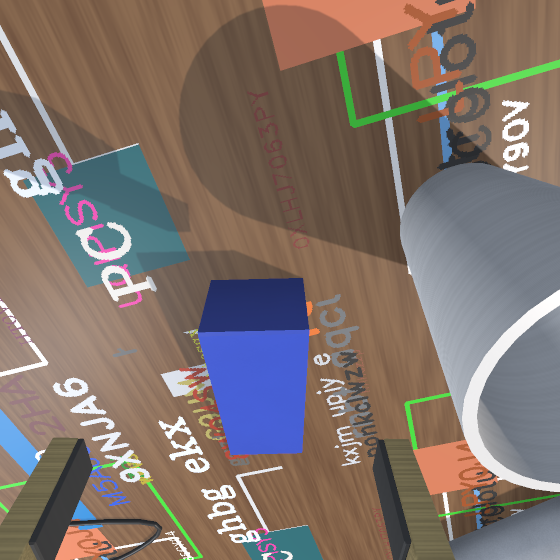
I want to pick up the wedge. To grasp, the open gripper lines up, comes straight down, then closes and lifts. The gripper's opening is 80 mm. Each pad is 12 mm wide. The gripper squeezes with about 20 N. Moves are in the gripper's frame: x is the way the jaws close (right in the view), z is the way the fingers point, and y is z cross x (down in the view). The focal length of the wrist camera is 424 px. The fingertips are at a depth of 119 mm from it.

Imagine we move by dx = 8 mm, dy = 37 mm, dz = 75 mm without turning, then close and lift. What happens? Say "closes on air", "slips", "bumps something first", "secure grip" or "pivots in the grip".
secure grip

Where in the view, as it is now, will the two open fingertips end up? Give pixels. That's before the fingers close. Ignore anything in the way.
(180, 369) and (347, 370)

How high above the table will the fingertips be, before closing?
17 mm

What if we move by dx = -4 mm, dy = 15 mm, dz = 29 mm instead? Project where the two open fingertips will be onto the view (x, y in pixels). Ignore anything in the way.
(116, 410) and (340, 411)

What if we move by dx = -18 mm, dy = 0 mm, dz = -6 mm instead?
(10, 473) and (311, 473)
